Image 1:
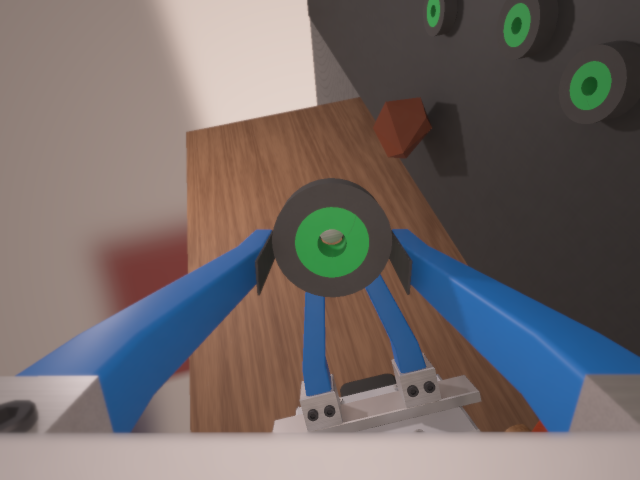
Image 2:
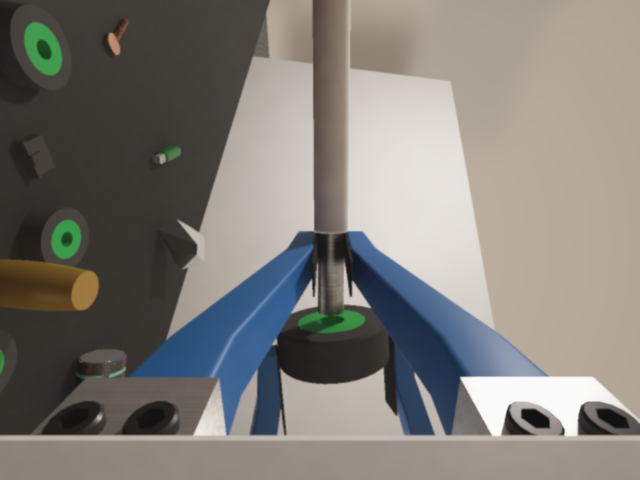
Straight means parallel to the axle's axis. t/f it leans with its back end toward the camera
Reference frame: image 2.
true
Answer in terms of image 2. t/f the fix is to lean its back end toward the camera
false
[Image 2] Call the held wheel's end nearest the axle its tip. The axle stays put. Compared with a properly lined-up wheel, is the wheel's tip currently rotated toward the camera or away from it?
The tip is rotated 3.6° away from the camera.
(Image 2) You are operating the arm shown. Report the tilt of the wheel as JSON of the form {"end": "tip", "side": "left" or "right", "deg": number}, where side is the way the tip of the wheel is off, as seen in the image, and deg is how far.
{"end": "tip", "side": "left", "deg": 4.4}
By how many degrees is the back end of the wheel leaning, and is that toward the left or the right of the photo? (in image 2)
4.4°, toward the right.
